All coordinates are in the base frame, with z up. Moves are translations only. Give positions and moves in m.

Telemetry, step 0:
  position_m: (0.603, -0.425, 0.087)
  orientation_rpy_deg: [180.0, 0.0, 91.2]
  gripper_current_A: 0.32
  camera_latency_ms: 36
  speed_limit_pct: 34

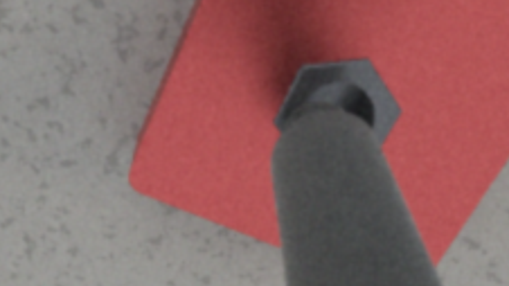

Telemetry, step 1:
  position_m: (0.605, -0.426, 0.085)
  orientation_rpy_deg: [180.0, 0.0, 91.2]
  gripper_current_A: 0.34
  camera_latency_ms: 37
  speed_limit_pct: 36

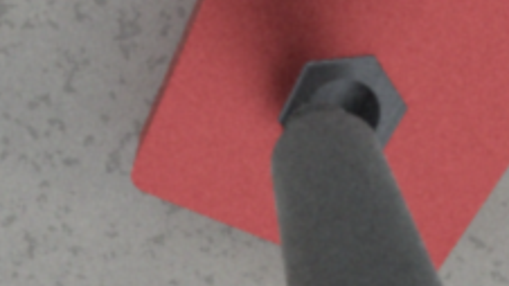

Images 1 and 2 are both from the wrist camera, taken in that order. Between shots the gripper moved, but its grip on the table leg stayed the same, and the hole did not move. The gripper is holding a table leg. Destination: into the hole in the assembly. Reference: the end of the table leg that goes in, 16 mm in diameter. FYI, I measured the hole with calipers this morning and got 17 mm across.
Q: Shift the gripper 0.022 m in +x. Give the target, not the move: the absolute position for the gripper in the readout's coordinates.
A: (0.627, -0.426, 0.085)
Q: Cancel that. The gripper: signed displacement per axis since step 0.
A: (0.002, -0.001, -0.002)
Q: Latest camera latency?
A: 37 ms
